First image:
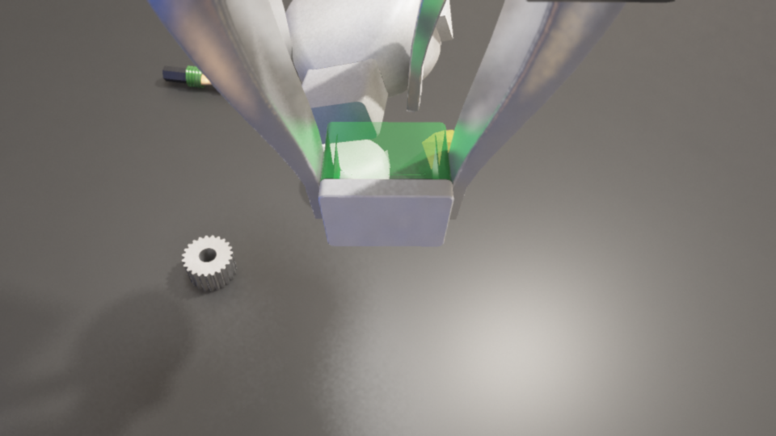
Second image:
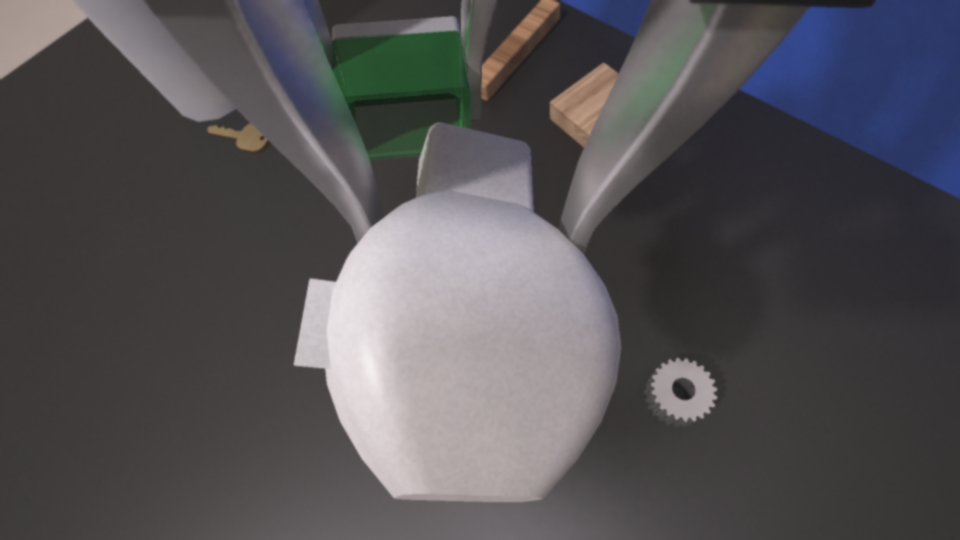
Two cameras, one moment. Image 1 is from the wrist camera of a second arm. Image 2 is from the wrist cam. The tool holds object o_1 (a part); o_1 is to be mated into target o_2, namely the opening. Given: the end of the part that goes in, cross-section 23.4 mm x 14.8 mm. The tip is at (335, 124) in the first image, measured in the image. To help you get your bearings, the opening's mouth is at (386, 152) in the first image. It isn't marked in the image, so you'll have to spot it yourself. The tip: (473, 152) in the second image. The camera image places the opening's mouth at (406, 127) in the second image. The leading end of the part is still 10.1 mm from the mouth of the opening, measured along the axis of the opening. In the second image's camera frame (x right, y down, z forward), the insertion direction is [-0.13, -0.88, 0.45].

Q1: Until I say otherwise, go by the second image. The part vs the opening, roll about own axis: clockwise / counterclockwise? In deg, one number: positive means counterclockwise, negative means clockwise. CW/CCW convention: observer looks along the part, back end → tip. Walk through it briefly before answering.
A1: Across its tip, its midline runs from (426, 142) to (518, 162)
Matched to the opening, that would run from (425, 151) to (521, 153)
So it's rolled about 17° clockwise
=> -17
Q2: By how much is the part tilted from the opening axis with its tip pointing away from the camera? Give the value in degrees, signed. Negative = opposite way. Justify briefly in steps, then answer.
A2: If it were straight, the part would be seen about 50° from end-on
It's seen about 49° from end-on
Its back end leans 50 - 49 = 1° towards the camera, so its tip points away from the camera
=> 1
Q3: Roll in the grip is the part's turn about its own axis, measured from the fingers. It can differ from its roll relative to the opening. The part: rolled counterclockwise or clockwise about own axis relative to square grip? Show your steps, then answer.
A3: Across its tip, its midline runs from (426, 142) to (518, 162)
Square in the fingers, that would run from (425, 151) to (521, 153)
So it's rolled about 17° clockwise
=> clockwise
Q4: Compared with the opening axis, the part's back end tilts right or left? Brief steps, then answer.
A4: Tip at (473, 152)
50 mm back along its center line: (470, 362)
If it were straight, that would be at (508, 361)
The difference has a component of 37.9 px left
At about 5.38 px/mm, that's 37.9 / 5.38 = 7.0 mm
Its back end leans asin(7.0 / 50) = 8° that way, so its tip points right
=> left
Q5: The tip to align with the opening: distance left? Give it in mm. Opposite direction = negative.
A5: 14.8
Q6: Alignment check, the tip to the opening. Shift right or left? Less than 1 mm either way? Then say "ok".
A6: left
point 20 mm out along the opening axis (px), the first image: (386, 104)
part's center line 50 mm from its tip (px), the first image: (365, 27)
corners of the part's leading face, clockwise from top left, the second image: (433, 120), (530, 143), (508, 180), (420, 161)
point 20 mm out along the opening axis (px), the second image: (413, 195)
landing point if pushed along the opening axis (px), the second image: (468, 119)
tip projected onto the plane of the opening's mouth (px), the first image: (332, 150)
